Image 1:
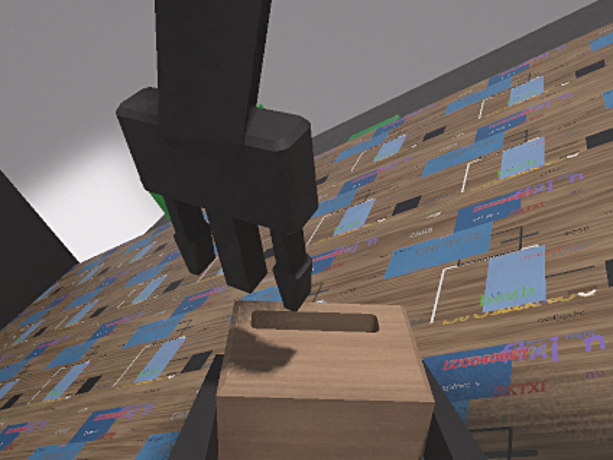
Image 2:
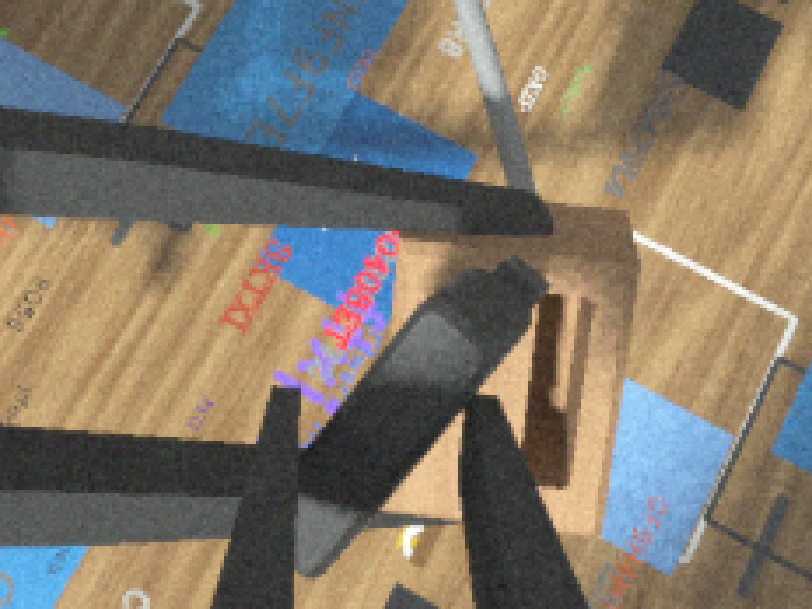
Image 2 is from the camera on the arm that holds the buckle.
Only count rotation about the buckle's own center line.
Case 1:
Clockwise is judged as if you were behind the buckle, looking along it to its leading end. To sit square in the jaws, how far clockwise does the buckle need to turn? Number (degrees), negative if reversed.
-33.2
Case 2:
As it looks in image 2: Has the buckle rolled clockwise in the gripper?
Yes
